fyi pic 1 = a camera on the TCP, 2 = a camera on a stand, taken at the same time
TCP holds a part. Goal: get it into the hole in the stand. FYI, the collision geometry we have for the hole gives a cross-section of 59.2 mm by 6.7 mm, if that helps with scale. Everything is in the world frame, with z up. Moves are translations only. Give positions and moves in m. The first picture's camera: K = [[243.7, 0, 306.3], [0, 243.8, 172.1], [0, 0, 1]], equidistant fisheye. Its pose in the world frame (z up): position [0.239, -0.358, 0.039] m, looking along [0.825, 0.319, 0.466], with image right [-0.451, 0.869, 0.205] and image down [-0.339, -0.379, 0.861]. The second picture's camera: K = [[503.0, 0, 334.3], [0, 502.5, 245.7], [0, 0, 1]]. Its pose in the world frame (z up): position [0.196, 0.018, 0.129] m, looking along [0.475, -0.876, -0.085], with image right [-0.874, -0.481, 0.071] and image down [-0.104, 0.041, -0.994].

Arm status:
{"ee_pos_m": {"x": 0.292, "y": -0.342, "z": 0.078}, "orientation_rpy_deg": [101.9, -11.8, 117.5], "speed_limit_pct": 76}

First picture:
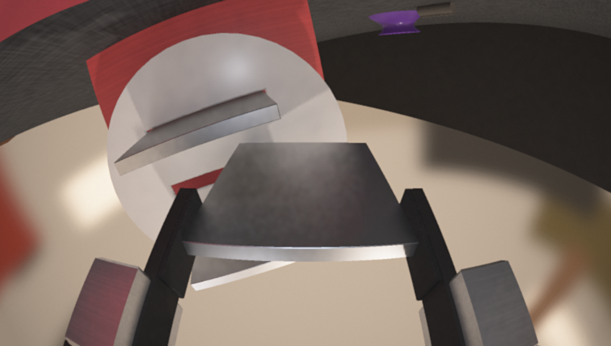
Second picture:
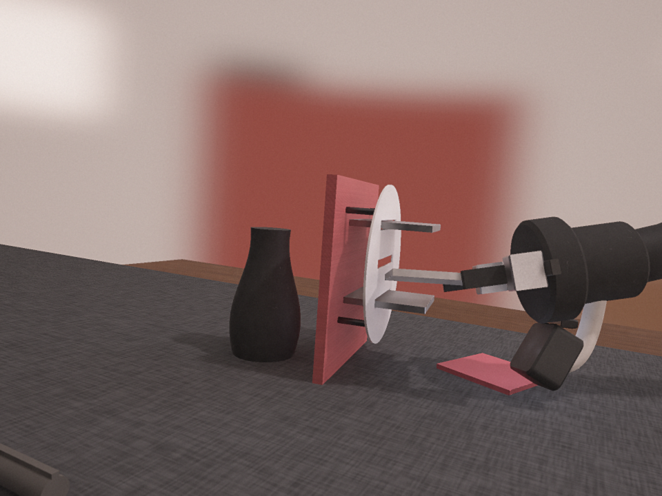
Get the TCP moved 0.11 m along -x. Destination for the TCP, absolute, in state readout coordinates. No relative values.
{"x": 0.182, "y": -0.342, "z": 0.078}

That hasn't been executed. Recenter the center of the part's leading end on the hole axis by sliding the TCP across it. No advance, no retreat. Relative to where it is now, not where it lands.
{"x": 0.007, "y": -0.038, "z": 0.005}
